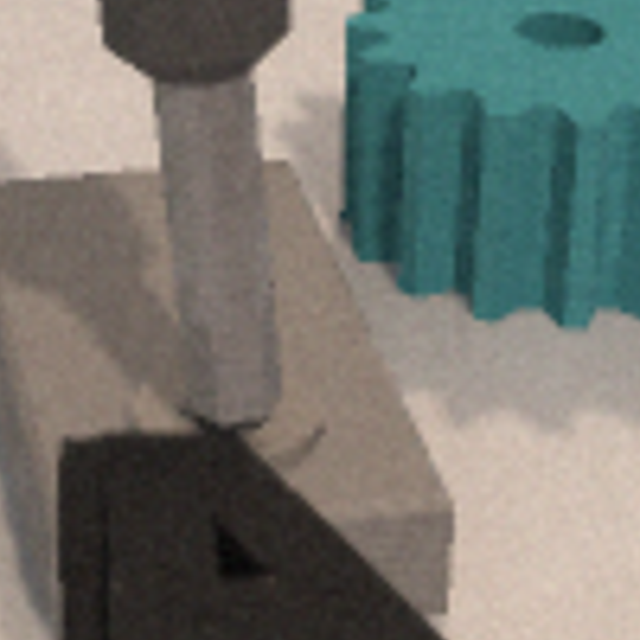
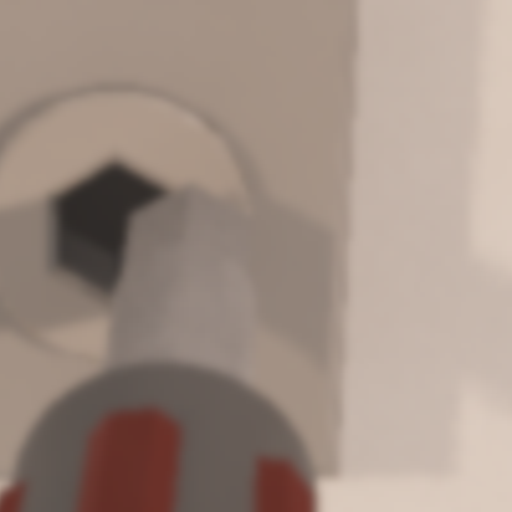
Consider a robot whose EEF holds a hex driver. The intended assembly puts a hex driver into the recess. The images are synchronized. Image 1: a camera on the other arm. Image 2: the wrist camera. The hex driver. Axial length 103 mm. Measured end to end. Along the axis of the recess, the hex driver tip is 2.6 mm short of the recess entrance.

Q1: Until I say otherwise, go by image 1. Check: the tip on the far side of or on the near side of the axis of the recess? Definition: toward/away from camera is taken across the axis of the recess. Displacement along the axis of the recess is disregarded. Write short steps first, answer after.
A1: Image 1: tip at (235, 406), recess at (226, 404)
Image 2: tip at (191, 245), recess at (115, 232)
Let g be the gap along the axis, d the offset away from image 1's camera, and s the offset to the right in image 1
s ≈ 0.8 mm
In image 1 it looks -0.1 mm out along the axis: 0.85 g + 0.52 d = -0.1
In image 2 it looks 4.6 mm across the axis (right is positive): -0.98 d + 0.19 s = 4.6
Solving: g = 2.7 mm, d = -4.5 mm
Final answer: Near side
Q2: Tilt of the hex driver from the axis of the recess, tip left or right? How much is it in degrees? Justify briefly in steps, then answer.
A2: Tip at (235, 406)
30 mm back along its center line: (203, 83)
If it were straight, that would be at (239, 88)
The difference has a component of 37.0 px left
At about 12.42 px/mm, that's 37.0 / 12.42 = 3.0 mm
Its rear end leans asin(3.0 / 30) = 6° that way, so its tip points right
Final answer: Right, 6 degrees
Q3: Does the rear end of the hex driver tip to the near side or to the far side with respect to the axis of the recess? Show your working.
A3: If it were straight, the hex driver would be seen about 58° from end-on
It's seen about 61° from end-on
Its rear end leans 61 - 58 = 3° to the far side, so its tip points to the near side
Final answer: Far side
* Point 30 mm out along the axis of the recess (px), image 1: (229, 94)
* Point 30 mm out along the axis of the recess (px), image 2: (115, 396)
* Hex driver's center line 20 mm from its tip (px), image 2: (176, 382)
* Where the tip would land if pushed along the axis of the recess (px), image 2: (190, 233)
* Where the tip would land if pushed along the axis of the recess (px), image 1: (235, 432)
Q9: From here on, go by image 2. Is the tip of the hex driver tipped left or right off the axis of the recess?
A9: Right
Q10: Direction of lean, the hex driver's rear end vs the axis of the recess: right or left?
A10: Left
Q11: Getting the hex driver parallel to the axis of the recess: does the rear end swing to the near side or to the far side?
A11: Near side
